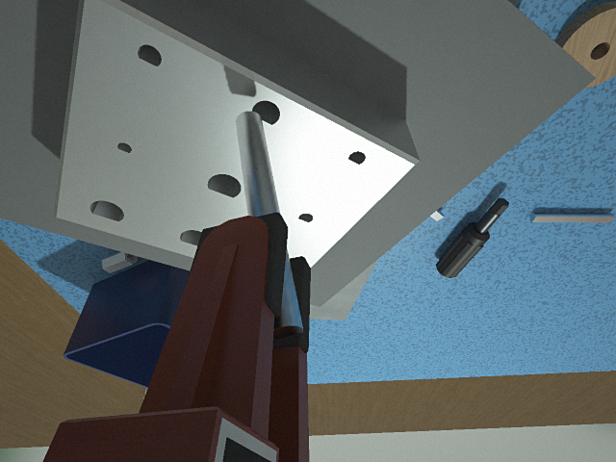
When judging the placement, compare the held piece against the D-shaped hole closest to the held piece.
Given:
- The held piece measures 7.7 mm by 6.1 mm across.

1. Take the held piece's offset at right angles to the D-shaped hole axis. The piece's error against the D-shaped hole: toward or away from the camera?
Toward

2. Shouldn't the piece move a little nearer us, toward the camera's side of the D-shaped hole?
No

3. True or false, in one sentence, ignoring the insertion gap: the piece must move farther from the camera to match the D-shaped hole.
True, it must move farther from the camera.

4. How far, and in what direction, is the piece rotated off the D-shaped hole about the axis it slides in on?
28 degrees counterclockwise

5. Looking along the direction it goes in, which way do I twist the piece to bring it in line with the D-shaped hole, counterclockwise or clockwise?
Twist it 28° clockwise.

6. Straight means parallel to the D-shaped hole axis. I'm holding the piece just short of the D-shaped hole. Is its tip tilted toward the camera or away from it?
Toward the camera.

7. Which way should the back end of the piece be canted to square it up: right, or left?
It should be canted left.

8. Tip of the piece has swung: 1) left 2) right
1

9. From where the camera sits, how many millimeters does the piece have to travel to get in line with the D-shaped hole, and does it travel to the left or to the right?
4.7 mm, to the right

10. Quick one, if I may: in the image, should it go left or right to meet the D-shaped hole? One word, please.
right

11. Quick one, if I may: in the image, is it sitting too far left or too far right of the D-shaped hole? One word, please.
left
